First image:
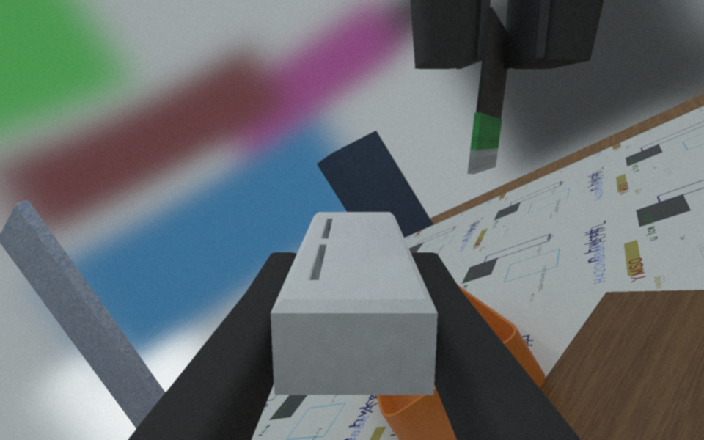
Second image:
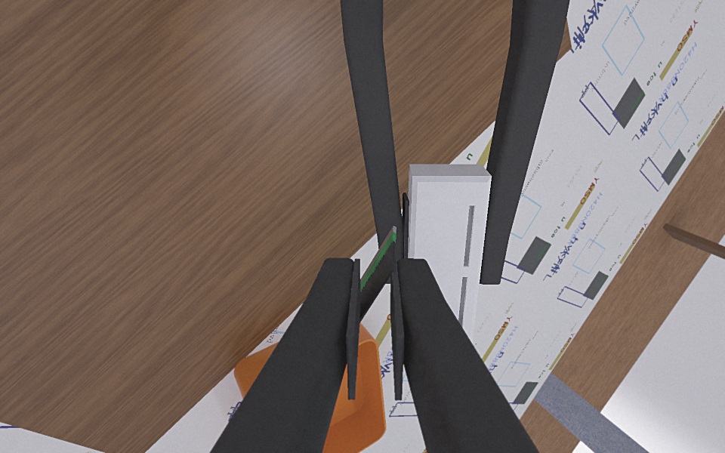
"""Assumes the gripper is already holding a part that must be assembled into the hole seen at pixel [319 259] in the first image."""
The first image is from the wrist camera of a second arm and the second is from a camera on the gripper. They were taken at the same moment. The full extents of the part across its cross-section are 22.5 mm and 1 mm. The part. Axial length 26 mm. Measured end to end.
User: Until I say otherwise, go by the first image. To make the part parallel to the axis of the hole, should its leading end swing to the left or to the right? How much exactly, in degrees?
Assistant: 3° right
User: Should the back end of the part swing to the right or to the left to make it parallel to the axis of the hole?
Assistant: left
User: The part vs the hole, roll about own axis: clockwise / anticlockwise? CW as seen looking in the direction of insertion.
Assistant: clockwise
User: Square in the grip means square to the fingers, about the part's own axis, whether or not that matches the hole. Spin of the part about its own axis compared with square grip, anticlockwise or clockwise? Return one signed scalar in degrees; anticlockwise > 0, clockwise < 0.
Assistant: -28
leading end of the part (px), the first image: (483, 170)
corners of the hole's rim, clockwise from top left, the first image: (320, 243), (326, 243), (318, 279), (309, 279)
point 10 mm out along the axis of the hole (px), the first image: (318, 211)
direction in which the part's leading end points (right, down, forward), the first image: [-0.06, 0.98, 0.21]
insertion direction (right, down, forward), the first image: [0.00, 0.98, 0.21]
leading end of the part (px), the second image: (376, 255)
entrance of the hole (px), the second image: (468, 237)
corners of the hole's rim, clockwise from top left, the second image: (469, 206), (474, 206), (468, 266), (463, 266)
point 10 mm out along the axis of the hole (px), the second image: (475, 250)
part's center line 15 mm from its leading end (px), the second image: (373, 281)
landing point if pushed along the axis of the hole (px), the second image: (376, 230)
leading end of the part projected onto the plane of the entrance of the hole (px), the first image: (477, 262)
